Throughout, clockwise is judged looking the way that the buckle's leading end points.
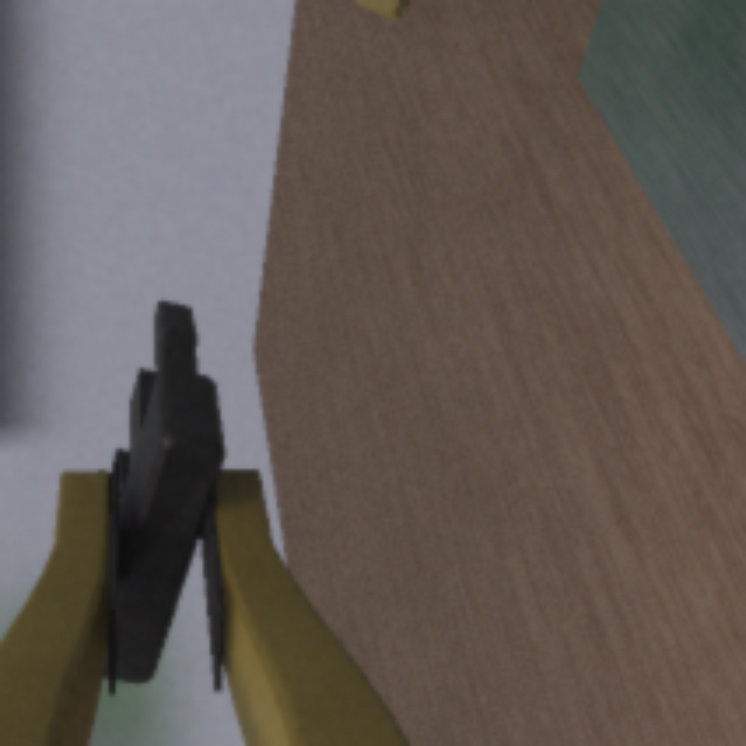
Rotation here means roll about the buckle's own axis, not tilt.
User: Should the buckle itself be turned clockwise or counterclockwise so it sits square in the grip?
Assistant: counterclockwise
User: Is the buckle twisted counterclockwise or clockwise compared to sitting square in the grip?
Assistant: clockwise
